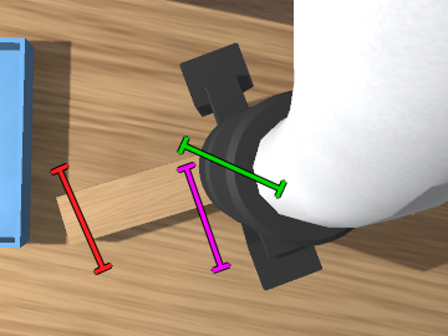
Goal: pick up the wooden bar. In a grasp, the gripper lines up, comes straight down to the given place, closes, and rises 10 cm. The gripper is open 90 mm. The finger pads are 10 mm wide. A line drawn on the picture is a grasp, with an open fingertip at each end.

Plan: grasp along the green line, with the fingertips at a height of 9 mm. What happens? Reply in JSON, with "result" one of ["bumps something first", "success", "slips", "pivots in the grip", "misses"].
{"result": "slips"}
